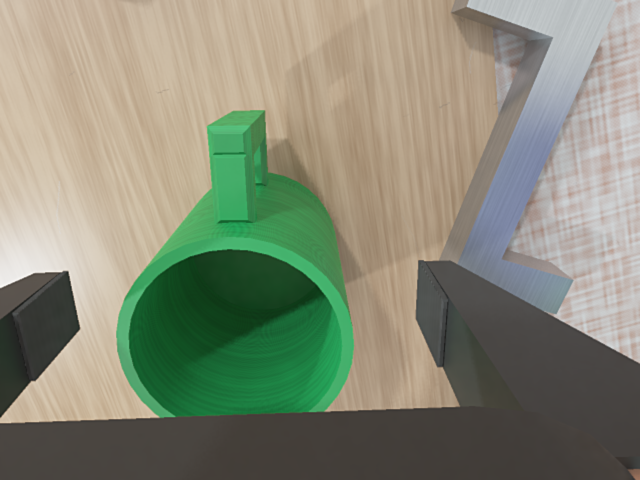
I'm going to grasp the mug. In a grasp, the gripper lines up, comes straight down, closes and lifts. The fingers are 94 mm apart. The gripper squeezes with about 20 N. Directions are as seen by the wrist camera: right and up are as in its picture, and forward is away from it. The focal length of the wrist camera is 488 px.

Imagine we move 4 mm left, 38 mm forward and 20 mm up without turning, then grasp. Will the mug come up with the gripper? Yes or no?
Yes
